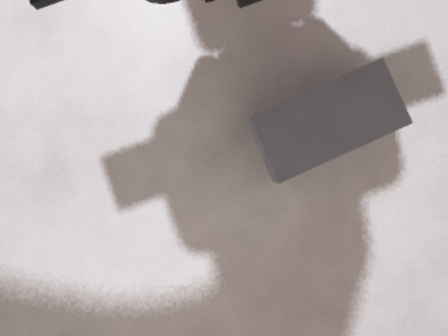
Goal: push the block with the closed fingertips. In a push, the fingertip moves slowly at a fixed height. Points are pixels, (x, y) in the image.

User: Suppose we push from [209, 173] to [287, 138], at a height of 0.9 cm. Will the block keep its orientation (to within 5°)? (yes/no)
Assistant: yes
